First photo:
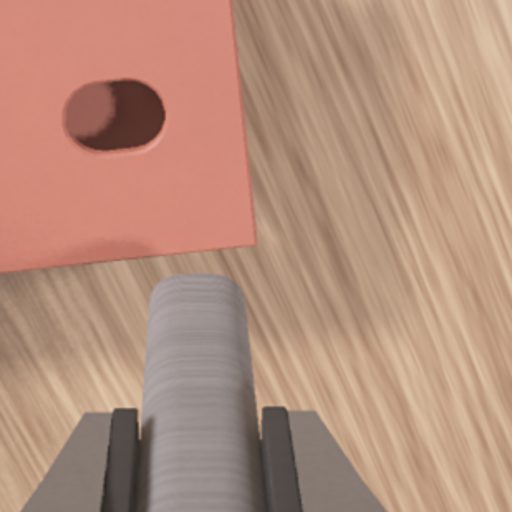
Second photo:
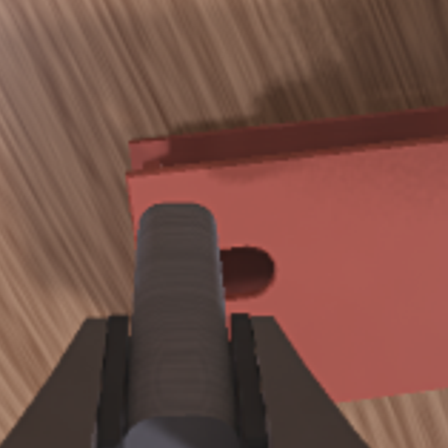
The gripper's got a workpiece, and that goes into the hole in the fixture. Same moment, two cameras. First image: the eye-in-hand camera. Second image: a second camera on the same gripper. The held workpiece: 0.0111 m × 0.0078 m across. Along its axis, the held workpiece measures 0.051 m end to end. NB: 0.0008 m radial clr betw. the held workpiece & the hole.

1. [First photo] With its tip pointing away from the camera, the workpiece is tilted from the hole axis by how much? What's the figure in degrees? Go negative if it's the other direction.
0
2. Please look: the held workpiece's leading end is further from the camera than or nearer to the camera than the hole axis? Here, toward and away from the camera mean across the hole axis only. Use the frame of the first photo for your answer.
Further
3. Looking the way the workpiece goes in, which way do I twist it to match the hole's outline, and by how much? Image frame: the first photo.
Counterclockwise, 6°
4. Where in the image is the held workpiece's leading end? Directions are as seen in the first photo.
(197, 304)
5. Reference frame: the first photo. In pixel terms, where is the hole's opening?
(115, 118)
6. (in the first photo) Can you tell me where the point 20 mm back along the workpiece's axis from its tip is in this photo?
(198, 388)
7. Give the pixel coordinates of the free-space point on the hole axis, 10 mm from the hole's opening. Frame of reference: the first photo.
(110, 141)
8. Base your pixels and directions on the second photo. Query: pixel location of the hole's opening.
(237, 273)
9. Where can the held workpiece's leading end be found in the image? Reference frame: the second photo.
(177, 228)
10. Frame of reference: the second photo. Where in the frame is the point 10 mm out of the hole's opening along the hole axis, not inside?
(241, 303)
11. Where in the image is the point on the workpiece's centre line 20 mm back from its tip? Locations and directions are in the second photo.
(178, 296)
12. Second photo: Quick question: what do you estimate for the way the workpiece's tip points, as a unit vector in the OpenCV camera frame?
[0.00, -0.35, 0.93]
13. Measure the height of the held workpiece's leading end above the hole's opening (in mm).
19.0 mm
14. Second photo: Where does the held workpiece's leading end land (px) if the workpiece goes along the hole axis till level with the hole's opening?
(176, 178)
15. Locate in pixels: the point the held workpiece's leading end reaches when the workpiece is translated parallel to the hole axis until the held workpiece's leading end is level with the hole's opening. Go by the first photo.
(195, 243)
